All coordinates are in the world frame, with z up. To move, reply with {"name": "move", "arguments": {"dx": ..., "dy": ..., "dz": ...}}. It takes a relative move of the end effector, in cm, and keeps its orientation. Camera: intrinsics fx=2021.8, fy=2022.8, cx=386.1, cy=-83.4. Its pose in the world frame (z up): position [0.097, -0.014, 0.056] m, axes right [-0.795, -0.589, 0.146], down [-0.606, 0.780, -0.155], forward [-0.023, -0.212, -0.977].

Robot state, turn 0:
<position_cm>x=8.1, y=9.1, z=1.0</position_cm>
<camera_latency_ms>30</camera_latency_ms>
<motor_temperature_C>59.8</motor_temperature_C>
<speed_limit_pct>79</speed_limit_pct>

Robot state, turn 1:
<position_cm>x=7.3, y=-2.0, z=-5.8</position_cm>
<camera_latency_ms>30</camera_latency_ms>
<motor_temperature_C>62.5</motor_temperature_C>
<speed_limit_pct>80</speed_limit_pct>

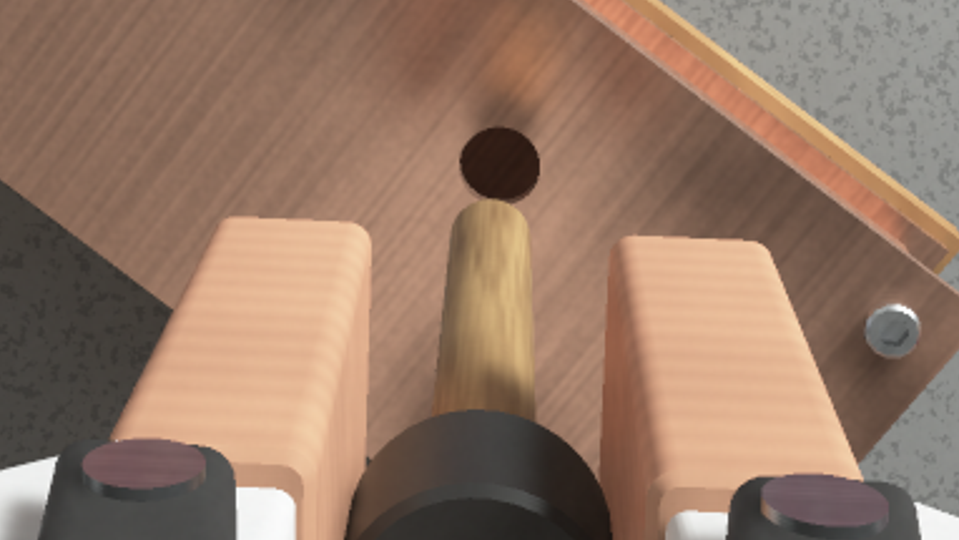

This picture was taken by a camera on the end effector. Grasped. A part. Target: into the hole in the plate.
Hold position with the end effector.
{"name": "move", "arguments": {"dx": 0.0, "dy": 0.0, "dz": 0.0}}

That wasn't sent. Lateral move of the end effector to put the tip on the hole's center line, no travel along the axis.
{"name": "move", "arguments": {"dx": 0.0, "dy": 0.0, "dz": 0.0}}

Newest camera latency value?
30 ms
